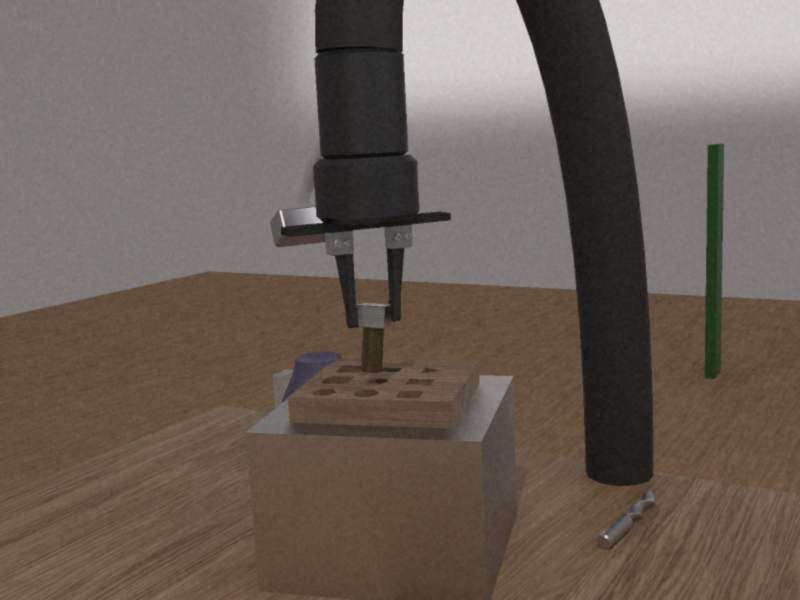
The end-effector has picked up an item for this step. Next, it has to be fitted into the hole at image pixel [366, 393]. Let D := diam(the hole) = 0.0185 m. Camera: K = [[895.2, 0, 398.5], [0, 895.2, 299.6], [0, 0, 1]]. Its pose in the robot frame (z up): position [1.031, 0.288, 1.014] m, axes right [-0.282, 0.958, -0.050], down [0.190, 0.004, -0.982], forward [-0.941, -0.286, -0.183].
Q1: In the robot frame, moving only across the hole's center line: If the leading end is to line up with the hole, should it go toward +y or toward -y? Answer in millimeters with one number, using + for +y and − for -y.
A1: 0.7
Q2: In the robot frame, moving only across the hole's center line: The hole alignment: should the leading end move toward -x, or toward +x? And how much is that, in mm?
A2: +x, 16.9 mm
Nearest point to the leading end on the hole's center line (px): (365, 377)
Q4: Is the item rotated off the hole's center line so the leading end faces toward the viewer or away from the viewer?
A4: Toward
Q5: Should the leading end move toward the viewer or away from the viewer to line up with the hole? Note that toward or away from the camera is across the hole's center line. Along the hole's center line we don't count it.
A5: Toward
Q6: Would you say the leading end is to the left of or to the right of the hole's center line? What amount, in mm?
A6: Right, 4.9 mm
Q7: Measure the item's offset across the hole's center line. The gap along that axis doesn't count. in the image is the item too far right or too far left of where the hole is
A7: too far right
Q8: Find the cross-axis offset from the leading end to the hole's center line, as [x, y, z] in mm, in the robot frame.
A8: [16.9, 0.7, 0.0]
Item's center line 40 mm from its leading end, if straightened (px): (368, 318)
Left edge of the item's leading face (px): (360, 370)
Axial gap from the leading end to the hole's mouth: 12.1 mm
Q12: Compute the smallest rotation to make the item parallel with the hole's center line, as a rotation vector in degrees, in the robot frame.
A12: [4, 8, 0]
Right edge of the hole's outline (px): (378, 392)
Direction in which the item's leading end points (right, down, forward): [-0.05, 1.00, 0.08]
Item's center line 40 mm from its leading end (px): (374, 317)
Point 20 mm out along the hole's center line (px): (364, 366)
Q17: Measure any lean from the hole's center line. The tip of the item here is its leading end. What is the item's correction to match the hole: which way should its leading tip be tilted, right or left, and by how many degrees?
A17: Right, 6 degrees
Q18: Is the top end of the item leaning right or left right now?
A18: Right
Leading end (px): (371, 371)
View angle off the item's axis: 81°
